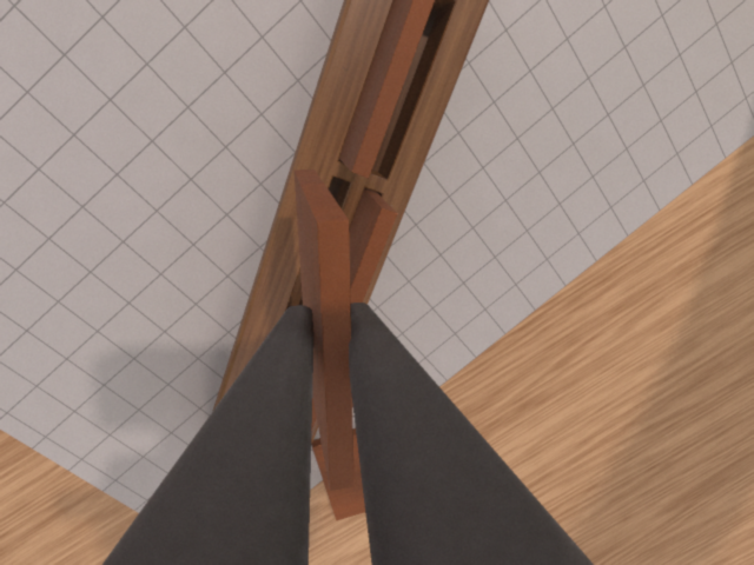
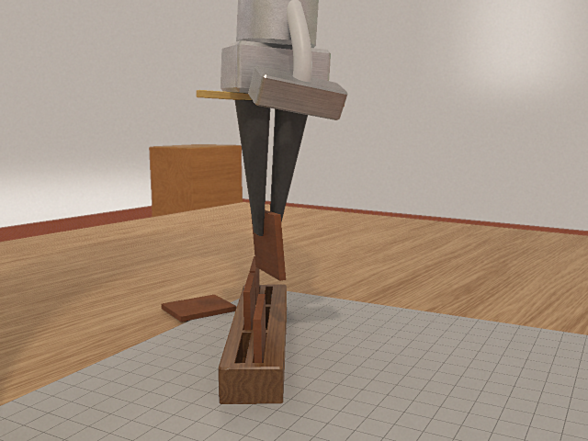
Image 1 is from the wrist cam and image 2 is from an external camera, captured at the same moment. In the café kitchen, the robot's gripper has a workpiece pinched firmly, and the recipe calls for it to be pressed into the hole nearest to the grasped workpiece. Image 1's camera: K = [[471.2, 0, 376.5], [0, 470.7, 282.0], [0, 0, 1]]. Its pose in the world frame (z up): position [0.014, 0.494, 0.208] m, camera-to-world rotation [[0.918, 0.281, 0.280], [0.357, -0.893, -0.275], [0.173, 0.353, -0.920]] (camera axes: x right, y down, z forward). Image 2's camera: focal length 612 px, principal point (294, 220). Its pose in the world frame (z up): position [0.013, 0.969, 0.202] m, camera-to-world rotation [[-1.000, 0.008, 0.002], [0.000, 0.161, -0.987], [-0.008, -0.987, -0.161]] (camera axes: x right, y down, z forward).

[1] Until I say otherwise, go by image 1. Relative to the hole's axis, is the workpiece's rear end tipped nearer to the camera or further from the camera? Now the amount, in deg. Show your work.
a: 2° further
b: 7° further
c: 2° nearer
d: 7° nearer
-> Leading end at (310, 274)
50 mm back along its center line: (334, 360)
If it were straight, that would be at (320, 354)
The difference has a component of 8.8 px further from the camera
At about 4.12 px/mm, that's 8.8 / 4.12 = 2.1 mm
Its rear end leans asin(2.1 / 50) = 2° that way, so its leading end points nearer to the camera
So: a

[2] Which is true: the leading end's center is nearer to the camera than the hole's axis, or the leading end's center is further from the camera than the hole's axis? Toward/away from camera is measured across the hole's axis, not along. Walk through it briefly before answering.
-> Image 1: leading end at (310, 274), hole at (314, 257)
Image 2: leading end at (270, 273), hole at (264, 317)
Let g be the gap along the axis, d the offset away from image 1's camera, and s the offset to the right in image 1
s ≈ -2.3 mm
In image 1 it looks 4.9 mm out along the axis: 0.31 g + 0.95 d + 0.02 s = 4.9
In image 2 it looks 38.0 mm out along the axis: 0.95 g + 0.29 d - 0.12 s = 38.0
Solving: g = 42.3 mm, d = -8.6 mm
So: nearer

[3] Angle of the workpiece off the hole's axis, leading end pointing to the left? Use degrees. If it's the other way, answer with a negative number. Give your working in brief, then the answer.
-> Leading end at (310, 274)
50 mm back along its center line: (334, 360)
If it were straight, that would be at (320, 354)
The difference has a component of 13.5 px to the right
At about 4.75 px/mm, that's 13.5 / 4.75 = 2.8 mm
Its rear end leans asin(2.8 / 50) = 3° that way, so its leading end points to the left
So: 3

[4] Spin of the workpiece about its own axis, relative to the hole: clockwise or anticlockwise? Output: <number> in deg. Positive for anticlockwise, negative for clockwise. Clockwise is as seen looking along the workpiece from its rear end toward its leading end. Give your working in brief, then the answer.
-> Across its leading end, its midline runs from (300, 275) to (319, 273)
Matched to the hole, that would run from (301, 271) to (318, 276)
So it's rolled about 22° anticlockwise
So: 22
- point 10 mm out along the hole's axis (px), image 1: (315, 265)
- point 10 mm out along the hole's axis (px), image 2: (264, 306)
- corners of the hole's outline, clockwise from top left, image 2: (262, 306), (270, 306), (267, 329), (258, 329)
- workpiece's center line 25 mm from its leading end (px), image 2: (267, 245)
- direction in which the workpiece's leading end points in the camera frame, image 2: [0.08, 0.99, 0.15]
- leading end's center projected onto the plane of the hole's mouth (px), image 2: (270, 319)
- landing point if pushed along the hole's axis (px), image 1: (305, 237)

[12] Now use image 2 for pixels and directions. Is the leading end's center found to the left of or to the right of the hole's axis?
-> right

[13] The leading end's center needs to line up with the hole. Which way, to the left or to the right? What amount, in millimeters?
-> 5.5 mm left

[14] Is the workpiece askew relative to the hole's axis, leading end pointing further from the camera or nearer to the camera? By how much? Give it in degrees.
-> 1° nearer
